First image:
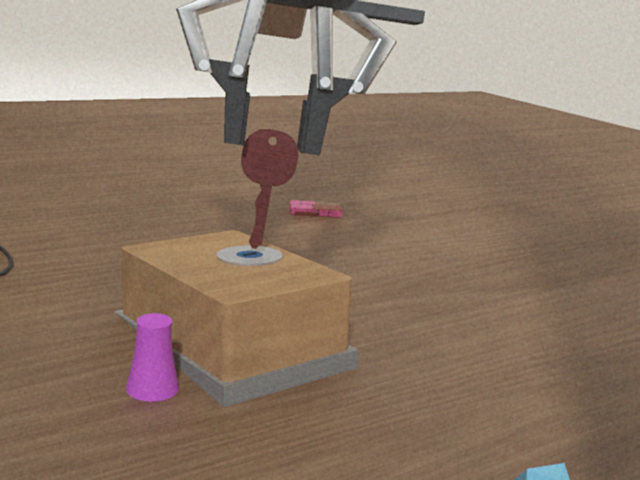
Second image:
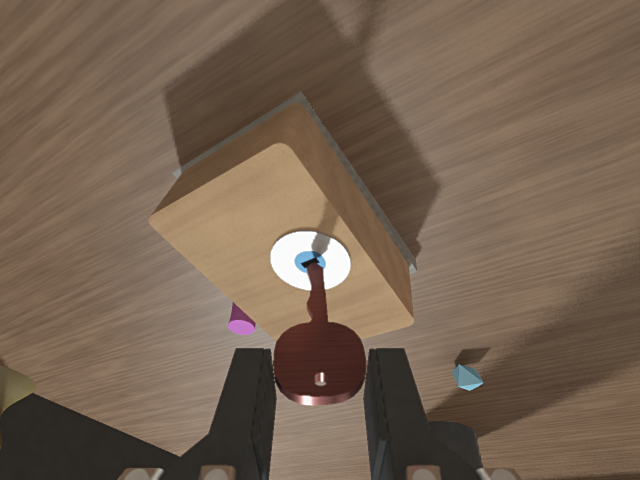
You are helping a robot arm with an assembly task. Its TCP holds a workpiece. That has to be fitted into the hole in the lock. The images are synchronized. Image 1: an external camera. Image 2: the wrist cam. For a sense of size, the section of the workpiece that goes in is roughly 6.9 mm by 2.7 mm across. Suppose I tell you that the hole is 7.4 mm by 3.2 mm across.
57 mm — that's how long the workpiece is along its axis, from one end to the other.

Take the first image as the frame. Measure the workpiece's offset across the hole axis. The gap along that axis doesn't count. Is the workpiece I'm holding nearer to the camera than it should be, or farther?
It's farther than it should be.

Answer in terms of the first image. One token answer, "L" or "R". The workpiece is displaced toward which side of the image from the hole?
R

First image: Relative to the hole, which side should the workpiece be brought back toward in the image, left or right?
Left

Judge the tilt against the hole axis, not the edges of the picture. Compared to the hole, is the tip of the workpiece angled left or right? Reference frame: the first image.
Left.

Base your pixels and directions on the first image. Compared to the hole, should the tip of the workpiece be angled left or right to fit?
Right.

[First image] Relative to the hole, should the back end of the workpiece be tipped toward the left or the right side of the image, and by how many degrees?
Toward the left side, 9 degrees

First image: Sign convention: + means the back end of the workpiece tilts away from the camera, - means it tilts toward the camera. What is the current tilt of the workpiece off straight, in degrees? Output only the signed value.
+6
